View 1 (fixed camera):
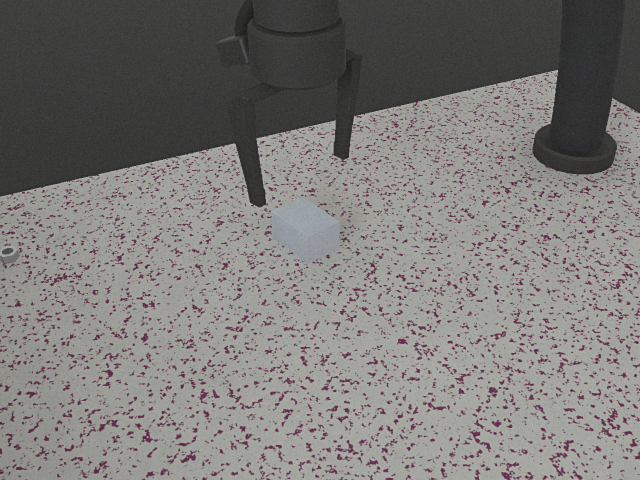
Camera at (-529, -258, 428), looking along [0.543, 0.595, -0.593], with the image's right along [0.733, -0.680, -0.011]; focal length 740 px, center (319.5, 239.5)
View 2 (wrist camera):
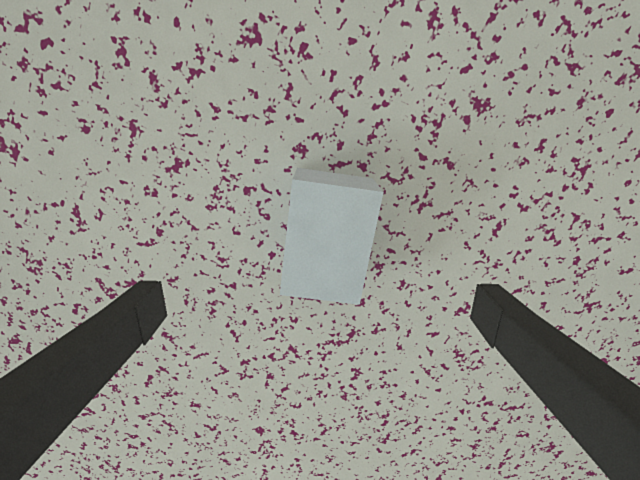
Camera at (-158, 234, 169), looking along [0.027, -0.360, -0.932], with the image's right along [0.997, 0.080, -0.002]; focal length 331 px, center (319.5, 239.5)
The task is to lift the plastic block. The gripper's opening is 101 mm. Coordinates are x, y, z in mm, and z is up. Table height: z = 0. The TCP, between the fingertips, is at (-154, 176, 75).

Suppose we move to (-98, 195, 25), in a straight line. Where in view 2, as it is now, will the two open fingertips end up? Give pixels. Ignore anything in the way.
(333, 213) and (557, 215)

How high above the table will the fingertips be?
25 mm

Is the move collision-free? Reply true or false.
false
